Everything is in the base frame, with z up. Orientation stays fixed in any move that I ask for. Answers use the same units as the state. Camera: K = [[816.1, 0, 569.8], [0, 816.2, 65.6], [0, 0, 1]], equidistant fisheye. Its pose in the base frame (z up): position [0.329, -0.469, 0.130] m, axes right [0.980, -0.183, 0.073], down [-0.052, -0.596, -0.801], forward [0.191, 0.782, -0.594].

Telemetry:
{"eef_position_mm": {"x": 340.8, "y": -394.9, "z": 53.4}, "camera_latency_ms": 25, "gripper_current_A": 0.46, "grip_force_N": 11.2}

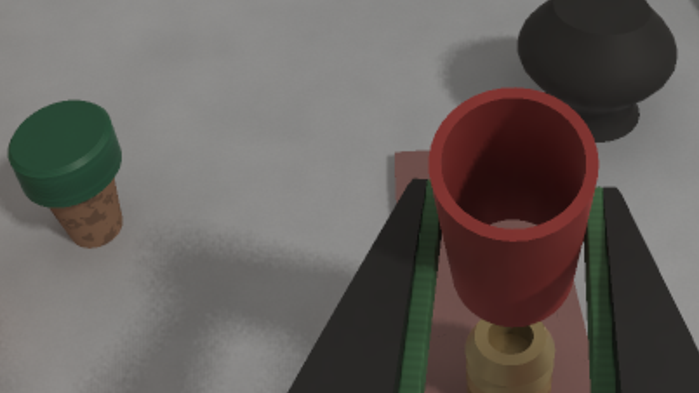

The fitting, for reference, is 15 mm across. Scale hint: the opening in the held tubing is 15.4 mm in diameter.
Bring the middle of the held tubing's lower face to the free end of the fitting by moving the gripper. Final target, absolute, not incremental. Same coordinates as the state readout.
{"x": 340.8, "y": -394.8, "z": 35.8}
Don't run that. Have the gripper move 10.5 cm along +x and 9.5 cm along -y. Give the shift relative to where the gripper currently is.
{"x": 105.0, "y": -95.0, "z": 0.0}
